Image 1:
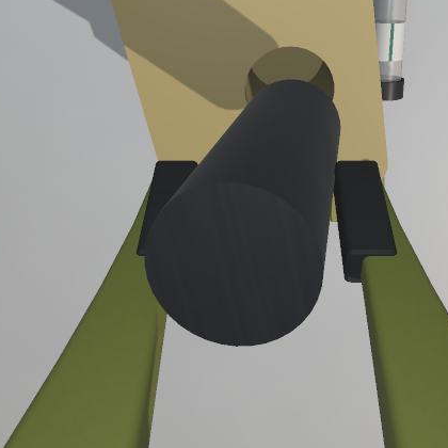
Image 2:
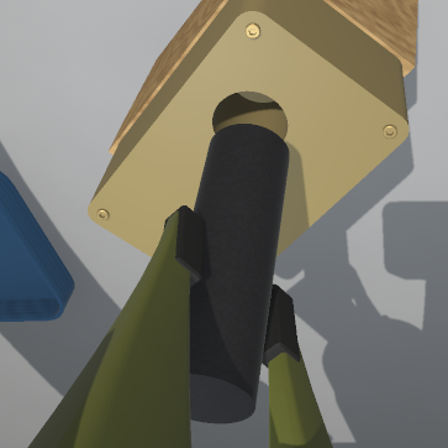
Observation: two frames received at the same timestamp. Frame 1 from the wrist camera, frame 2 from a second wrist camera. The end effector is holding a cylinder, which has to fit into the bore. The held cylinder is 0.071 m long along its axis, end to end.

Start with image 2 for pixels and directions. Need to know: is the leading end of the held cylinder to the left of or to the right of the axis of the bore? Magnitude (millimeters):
2 mm right
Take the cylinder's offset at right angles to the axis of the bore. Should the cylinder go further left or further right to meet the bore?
left
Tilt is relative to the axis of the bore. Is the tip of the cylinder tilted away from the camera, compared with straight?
No
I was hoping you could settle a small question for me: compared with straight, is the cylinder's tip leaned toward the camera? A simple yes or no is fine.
Yes
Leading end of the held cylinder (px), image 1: (291, 128)
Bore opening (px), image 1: (289, 90)
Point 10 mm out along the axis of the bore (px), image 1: (290, 105)
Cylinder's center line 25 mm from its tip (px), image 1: (278, 159)
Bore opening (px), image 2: (249, 124)
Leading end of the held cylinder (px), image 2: (249, 153)
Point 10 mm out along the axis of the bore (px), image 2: (245, 143)
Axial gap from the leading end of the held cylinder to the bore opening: 17 mm
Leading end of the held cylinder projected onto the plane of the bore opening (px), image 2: (256, 120)
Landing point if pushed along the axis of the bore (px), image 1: (289, 100)
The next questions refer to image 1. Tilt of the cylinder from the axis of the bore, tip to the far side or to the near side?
Far side
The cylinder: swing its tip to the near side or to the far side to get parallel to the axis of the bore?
Near side
